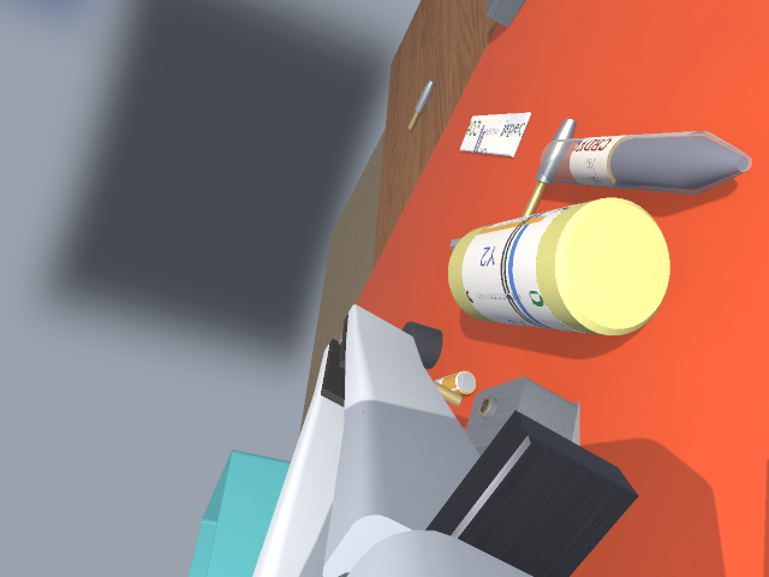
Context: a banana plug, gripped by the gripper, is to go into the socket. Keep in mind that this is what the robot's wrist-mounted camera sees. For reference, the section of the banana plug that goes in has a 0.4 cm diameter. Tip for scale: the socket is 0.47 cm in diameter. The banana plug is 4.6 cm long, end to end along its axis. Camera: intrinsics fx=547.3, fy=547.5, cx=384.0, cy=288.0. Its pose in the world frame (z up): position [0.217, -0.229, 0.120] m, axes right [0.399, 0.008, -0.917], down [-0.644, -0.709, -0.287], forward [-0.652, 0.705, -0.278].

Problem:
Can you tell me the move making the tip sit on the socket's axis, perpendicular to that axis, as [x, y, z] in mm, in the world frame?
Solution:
[-0.5, 4.0, -0.8]
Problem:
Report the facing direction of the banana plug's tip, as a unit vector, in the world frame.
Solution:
[-0.09, -0.22, -0.97]
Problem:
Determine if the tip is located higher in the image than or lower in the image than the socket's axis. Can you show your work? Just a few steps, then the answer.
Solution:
Tip at (460, 401), socket at (484, 405)
Gap along the axis ≈ 9.9 mm
Pushed straight in, it lands at (484, 414)
Its miss has a component of 7.7 px down in the image
Scale that way ≈ 2.96 px/mm
Offset = 7.7 / 2.96 = 2.6 mm
Answer: lower
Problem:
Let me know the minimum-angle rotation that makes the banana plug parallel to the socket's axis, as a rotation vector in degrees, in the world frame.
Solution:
[1, -1, 0]
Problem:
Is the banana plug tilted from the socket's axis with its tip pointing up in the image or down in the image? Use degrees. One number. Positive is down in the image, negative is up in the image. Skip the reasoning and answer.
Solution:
1
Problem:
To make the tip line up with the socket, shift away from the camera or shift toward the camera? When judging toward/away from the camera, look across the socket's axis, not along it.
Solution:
away
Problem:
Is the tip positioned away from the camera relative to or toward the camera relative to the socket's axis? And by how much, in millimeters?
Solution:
toward, 3.2 mm
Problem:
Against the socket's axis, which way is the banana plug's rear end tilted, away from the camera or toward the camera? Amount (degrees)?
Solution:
0°
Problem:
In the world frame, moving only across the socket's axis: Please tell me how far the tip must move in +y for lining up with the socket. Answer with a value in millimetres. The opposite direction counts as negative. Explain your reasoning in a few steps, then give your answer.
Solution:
Move down in the image ≈ -2.6 mm, along [-0.68, -0.71, 0.20]
Move away from the camera ≈ 3.2 mm, along [-0.73, 0.68, -0.08]
y: -2.6 × -0.71 + 3.2 × 0.68 = 4.0 mm
Answer: 4.0
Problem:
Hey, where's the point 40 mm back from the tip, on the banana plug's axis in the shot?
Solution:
(356, 344)
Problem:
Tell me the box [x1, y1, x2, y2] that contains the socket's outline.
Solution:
[480, 399, 488, 412]
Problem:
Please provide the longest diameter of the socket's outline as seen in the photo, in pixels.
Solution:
14 px
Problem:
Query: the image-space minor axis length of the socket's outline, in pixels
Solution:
6 px
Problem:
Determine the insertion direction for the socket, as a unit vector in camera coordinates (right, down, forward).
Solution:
[0.86, 0.48, 0.18]
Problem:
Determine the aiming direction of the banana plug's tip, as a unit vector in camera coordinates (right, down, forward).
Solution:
[0.85, 0.49, 0.17]
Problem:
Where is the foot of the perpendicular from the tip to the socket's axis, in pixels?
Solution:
(460, 393)
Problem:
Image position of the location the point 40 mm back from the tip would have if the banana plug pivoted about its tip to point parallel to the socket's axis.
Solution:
(355, 346)
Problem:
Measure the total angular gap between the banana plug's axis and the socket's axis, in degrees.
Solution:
1°
